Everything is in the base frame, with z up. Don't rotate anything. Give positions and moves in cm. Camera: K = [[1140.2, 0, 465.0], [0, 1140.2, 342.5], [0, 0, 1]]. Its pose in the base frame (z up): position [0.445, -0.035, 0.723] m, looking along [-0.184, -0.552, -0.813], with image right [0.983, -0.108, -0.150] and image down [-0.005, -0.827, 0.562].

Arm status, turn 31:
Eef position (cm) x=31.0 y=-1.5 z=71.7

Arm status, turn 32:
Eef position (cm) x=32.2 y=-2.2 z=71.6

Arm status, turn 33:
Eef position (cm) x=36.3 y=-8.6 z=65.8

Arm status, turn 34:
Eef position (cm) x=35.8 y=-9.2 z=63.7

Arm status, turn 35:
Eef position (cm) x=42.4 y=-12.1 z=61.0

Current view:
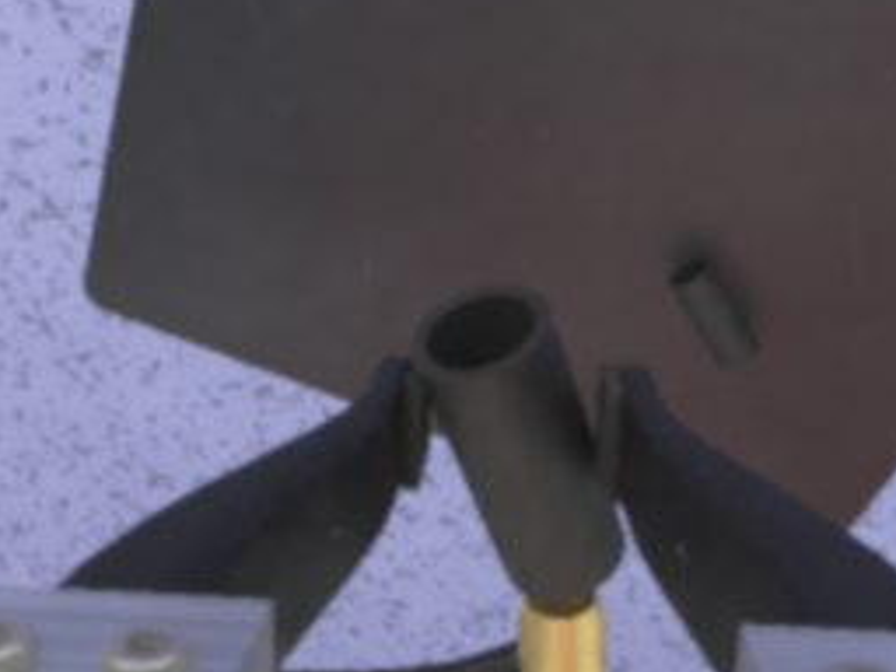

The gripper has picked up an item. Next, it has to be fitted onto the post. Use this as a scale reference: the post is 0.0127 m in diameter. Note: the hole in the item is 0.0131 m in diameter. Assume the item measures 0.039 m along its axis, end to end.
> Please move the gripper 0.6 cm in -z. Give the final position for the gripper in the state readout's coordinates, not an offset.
x=42.4 y=-12.1 z=60.4
